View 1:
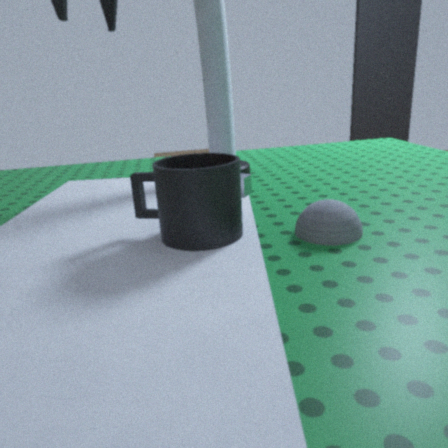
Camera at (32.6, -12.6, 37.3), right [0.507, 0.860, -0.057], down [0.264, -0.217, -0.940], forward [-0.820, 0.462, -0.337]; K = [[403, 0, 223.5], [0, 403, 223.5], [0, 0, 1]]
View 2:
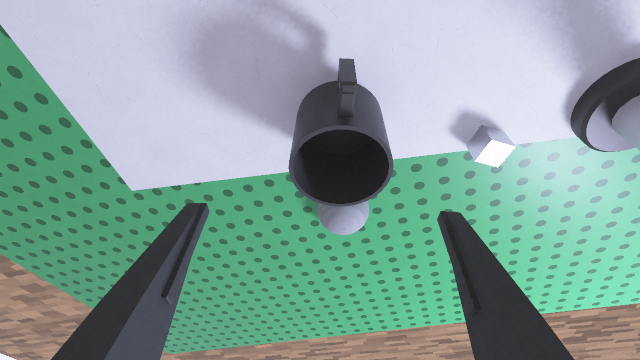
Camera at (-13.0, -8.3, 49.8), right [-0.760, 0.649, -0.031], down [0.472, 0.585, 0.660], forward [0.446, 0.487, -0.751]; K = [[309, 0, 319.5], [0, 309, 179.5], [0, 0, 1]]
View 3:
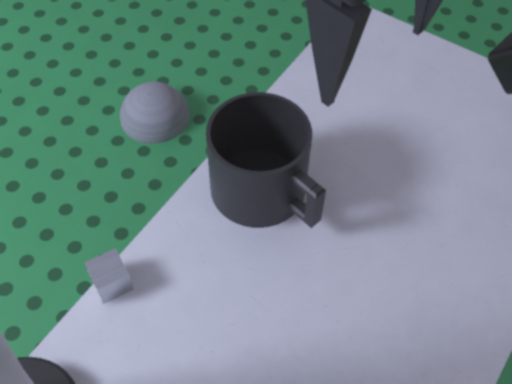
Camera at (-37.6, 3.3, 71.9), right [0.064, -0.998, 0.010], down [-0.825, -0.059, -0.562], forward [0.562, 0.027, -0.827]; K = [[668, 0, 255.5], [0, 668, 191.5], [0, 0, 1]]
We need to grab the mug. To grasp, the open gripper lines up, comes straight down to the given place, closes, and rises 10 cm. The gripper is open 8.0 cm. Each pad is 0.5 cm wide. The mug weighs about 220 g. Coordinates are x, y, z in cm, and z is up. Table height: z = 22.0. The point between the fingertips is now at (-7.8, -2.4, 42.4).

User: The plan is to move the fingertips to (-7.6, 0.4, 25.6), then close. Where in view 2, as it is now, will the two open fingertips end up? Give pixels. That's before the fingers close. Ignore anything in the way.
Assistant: (299, 75) and (398, 78)

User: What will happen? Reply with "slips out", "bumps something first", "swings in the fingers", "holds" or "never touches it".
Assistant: holds

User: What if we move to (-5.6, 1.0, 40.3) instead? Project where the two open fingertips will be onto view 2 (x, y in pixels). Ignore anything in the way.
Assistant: (252, 232) and (417, 238)

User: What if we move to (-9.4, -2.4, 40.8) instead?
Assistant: (249, 154) and (469, 161)
